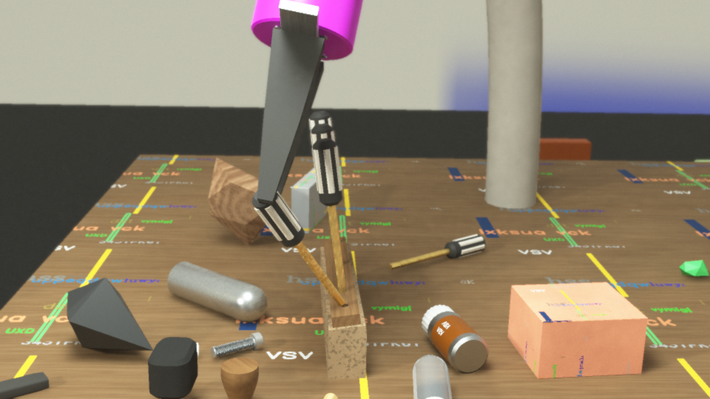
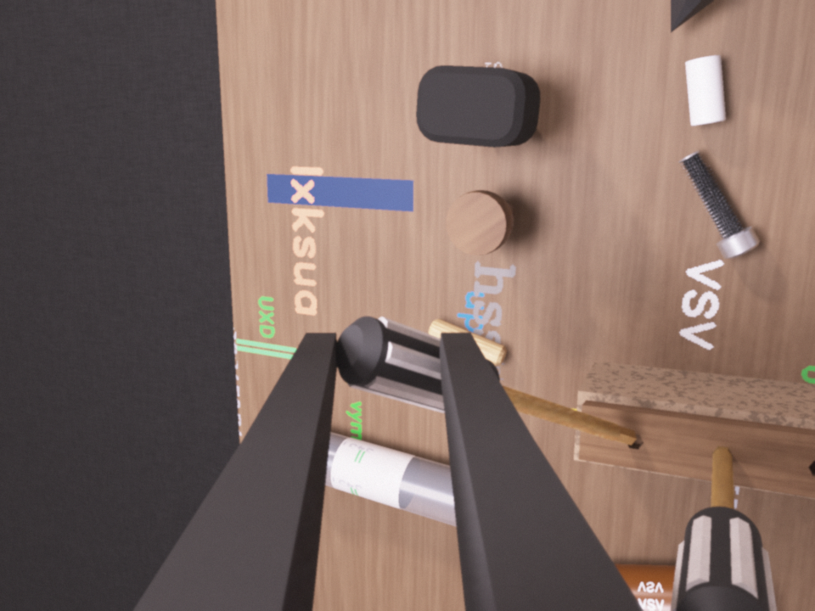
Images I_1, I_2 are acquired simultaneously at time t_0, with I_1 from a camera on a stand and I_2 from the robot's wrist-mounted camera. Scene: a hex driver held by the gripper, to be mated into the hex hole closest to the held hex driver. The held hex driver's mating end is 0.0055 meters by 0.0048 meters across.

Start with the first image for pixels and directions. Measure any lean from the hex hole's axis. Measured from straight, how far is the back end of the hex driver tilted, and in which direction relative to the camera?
28.1°, toward the camera
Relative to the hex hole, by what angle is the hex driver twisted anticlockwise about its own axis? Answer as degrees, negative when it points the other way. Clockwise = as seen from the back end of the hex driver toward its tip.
-2.4
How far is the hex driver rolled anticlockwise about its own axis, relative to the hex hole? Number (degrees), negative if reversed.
-2.4
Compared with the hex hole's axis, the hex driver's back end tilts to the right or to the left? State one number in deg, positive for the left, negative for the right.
19.4
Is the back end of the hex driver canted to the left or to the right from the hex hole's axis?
Left
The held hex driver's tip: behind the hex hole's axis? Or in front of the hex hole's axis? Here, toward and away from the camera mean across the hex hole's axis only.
In front
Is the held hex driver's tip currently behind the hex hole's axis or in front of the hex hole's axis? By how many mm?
1.3 mm in front
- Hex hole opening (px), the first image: (344, 305)
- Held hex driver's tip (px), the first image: (341, 303)
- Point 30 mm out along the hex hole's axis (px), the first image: (339, 264)
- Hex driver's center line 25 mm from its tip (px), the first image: (326, 282)
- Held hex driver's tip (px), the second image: (629, 437)
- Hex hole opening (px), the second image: (634, 441)
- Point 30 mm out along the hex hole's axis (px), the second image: (622, 469)
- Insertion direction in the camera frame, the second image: [0.41, -0.09, 0.91]
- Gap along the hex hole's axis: 2.5 mm
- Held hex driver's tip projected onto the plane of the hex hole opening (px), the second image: (630, 435)
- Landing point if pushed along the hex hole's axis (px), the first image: (341, 306)
